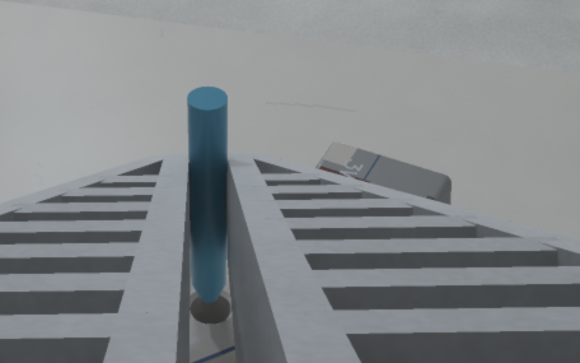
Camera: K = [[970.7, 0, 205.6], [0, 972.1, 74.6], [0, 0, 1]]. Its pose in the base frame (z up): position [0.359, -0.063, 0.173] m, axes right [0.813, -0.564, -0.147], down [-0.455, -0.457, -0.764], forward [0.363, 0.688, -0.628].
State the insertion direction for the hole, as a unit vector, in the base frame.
[-0.17, 0.00, -0.99]
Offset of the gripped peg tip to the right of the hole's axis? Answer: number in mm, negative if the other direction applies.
0
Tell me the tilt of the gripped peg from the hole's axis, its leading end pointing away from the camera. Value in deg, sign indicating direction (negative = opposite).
0
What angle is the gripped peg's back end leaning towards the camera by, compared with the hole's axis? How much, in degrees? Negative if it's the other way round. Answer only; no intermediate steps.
0
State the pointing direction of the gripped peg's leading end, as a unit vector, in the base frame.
[-0.17, 0.01, -0.99]
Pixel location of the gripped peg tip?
(208, 295)
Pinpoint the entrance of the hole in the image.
(210, 305)
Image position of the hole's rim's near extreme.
(210, 321)
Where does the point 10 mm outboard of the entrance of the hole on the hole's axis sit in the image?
(210, 256)
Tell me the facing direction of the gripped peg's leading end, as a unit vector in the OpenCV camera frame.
[0.01, 0.83, 0.56]
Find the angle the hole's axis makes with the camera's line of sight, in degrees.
43°
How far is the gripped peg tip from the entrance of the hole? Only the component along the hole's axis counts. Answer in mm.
2 mm
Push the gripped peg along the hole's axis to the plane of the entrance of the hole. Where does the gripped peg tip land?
(209, 305)
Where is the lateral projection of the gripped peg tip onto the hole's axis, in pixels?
(210, 295)
